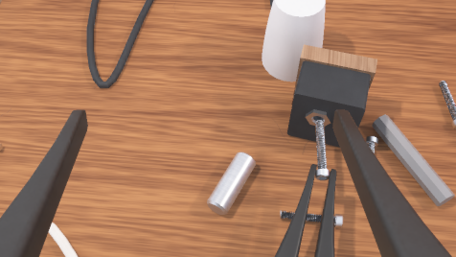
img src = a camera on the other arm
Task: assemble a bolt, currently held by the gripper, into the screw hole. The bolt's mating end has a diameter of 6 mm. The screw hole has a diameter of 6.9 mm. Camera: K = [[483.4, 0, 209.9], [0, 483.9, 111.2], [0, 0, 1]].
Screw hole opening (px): (318, 120)
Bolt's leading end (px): (319, 121)
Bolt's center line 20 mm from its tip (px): (321, 147)
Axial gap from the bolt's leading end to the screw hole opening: 3.3 mm
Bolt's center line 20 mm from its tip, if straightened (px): (314, 146)
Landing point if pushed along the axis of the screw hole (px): (320, 118)
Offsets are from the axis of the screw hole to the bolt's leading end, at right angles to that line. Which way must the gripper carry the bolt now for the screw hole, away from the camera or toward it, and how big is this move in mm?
Away from the camera, 2.9 mm.
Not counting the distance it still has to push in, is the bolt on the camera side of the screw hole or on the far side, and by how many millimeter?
On the camera side, 2.9 mm.
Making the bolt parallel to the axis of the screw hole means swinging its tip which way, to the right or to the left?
Right
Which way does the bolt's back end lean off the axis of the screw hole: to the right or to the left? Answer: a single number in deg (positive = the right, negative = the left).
13.0
